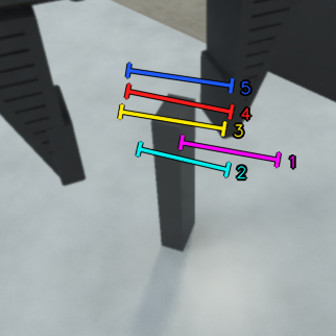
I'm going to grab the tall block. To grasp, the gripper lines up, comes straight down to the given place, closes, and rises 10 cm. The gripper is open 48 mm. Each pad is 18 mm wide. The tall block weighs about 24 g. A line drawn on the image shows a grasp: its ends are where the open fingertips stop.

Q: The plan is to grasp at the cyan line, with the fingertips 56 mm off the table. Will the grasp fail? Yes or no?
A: No
